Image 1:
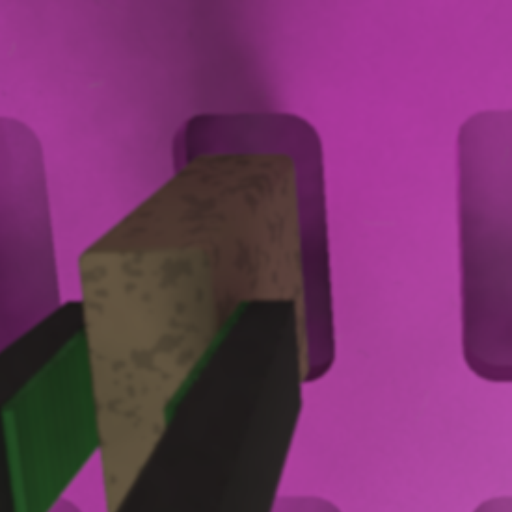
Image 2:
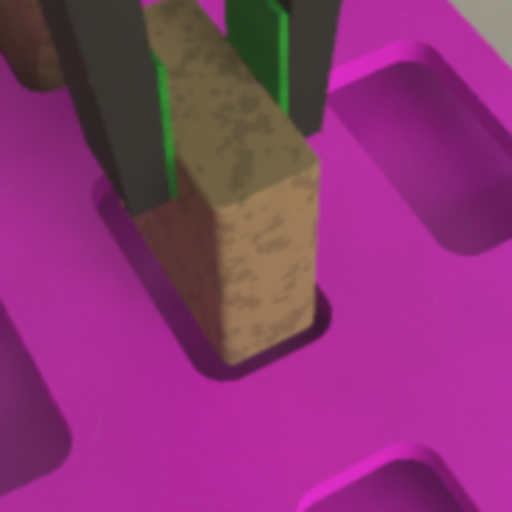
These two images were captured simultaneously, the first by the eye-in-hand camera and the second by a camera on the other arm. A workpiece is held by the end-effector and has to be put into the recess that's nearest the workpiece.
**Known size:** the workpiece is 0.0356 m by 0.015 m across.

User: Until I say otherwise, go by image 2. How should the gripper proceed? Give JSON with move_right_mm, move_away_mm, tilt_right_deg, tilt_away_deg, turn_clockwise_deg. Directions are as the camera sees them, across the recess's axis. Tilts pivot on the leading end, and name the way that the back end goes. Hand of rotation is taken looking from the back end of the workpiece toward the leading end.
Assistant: {"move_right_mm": -0.7, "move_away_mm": 1.8, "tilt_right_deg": 0, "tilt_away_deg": 0, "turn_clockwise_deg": 0}
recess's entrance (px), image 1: (255, 251)
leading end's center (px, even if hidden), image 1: (252, 267)
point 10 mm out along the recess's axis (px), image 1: (233, 278)
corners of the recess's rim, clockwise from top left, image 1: (168, 114), (320, 112), (337, 382), (193, 383)
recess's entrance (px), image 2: (207, 251)
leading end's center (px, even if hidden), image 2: (212, 256)
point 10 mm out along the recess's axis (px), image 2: (204, 212)
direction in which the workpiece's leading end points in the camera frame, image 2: [0.03, 0.63, 0.77]
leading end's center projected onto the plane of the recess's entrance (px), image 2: (212, 261)
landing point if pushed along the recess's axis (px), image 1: (255, 264)

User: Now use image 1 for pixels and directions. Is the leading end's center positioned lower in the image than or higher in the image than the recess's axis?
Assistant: lower

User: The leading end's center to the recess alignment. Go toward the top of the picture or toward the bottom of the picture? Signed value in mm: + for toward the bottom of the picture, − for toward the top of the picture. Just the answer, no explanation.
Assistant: -2
